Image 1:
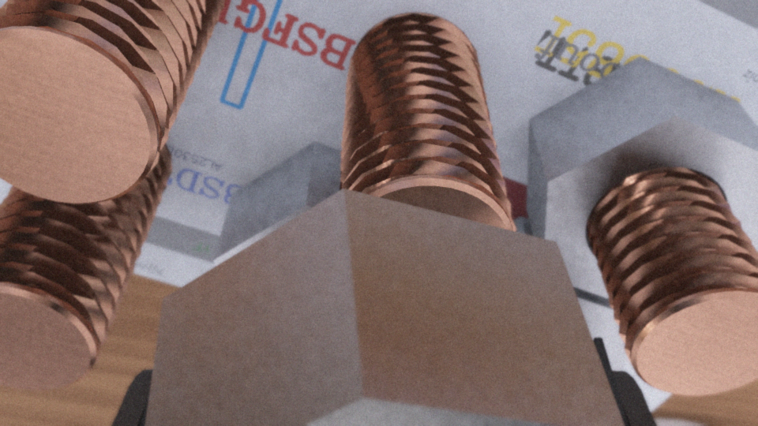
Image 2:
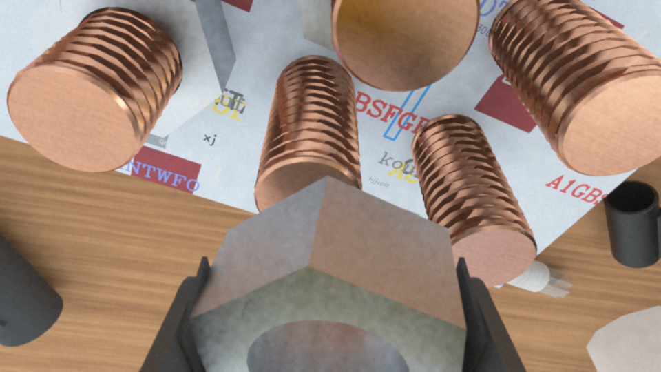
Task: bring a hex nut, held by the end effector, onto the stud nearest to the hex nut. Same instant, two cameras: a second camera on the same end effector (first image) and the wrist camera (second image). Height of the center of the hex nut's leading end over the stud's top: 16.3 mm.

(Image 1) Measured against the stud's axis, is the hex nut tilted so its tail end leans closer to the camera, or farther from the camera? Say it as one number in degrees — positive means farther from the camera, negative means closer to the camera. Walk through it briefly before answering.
Leading end at [371, 332]
10 mm back along its center line: [381, 416]
If it were straight, that would be at [370, 411]
The difference has a component of 6.9 px farther from the camera
At about 6.08 px/mm, that's 6.9 / 6.08 = 1.1 mm
Its tail end leans asin(1.1 / 10) = 6° that way, so its leading end points closer to the camera
Final answer: 6
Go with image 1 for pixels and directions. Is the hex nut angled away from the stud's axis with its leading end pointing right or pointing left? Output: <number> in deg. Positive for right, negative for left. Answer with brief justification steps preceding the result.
Leading end at [371, 332]
10 mm back along its center line: [381, 416]
If it were straight, that would be at [370, 411]
The difference has a component of 10.4 px right
At about 10.21 px/mm, that's 10.4 / 10.21 = 1.0 mm
Its tail end leans asin(1.0 / 10) = 6° that way, so its leading end points left
Final answer: -6
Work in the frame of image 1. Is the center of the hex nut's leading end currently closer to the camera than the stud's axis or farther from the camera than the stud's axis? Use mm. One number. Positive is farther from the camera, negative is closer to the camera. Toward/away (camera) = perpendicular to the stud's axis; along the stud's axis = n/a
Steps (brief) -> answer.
Image 1: leading end at [371, 332], stud at [425, 253]
Image 2: leading end at [339, 273], stud at [308, 202]
Let g be the gap along the axis, d the offset away from image 1's camera, and s the offset to the right in image 1
s ≈ -6.5 mm
In image 1 it looks 8.2 mm out along the axis: 0.68 g + 0.73 d + 0.04 s = 8.2
In image 2 it looks 13.0 mm out along the axis: 0.68 g - 0.73 d + 0.09 s = 13.0
Solving: g = 16.2 mm, d = -3.5 mm
Final answer: -3.5
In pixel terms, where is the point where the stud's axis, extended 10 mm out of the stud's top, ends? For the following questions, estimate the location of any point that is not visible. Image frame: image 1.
[428, 310]
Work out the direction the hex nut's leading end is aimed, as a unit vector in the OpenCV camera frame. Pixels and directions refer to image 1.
[-0.10, -0.71, 0.69]
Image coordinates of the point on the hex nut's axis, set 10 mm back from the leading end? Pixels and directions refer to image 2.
[334, 317]
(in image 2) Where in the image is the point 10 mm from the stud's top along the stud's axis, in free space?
[305, 237]
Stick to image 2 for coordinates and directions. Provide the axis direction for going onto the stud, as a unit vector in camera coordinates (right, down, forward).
[0.01, -0.65, 0.76]
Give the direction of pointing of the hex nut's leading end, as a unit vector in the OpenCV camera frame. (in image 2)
[0.11, -0.55, 0.82]
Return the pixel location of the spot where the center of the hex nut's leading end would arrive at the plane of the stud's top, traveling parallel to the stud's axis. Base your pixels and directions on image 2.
[339, 213]
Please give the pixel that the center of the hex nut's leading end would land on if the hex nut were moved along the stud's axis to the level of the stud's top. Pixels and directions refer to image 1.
[373, 234]
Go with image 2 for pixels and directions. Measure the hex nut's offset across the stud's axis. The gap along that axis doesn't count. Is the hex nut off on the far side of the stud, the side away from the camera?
Yes
